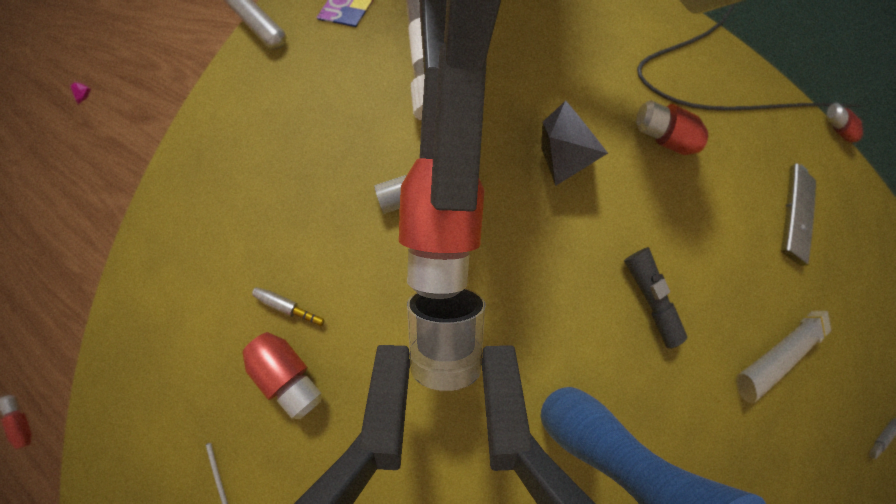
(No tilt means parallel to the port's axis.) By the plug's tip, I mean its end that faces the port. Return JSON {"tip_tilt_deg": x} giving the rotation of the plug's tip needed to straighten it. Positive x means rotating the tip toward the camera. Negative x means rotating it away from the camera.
{"tip_tilt_deg": -6.1}
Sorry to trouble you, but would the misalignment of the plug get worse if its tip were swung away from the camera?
No
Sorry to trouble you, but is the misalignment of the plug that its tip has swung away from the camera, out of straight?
No
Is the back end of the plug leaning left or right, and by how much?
Right, 3.3°
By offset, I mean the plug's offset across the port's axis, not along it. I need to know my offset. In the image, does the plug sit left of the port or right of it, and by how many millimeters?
Left of it, 2.6 mm
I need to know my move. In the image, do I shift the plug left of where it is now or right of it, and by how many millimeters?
Right of it, 2.6 mm
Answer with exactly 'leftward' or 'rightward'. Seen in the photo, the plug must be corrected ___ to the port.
rightward
